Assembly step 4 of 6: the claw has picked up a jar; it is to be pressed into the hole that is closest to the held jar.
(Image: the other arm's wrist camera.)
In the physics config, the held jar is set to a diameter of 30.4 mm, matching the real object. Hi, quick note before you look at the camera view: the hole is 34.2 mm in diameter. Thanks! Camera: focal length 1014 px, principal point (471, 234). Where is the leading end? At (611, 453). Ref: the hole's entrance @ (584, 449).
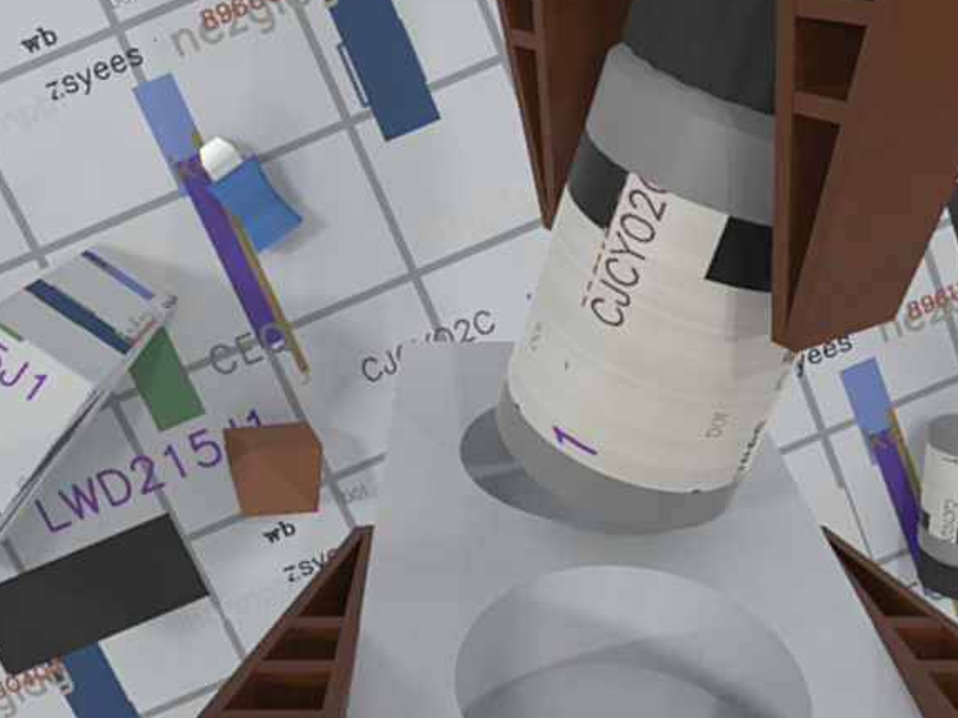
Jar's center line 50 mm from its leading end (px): (758, 71)
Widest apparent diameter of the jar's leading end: 219 px
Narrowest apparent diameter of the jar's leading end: 121 px
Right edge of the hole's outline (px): (711, 458)
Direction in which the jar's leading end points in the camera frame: [-0.24, 0.87, 0.42]
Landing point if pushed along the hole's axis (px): (608, 500)
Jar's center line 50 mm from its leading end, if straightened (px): (632, 44)

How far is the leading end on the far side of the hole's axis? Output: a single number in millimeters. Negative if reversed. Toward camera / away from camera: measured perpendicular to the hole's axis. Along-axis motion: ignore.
-11.8

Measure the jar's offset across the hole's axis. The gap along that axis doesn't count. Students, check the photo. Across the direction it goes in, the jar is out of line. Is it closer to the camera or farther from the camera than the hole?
Closer

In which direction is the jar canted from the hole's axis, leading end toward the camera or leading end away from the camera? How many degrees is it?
Away, 5°

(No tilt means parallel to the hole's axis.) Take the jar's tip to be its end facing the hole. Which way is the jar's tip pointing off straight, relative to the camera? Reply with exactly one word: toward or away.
away

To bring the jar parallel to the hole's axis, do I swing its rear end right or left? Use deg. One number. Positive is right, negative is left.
-15

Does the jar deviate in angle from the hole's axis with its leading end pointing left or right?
Left

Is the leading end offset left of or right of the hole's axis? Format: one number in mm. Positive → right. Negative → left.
3.5

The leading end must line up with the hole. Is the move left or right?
Left
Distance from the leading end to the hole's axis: 12.4 mm
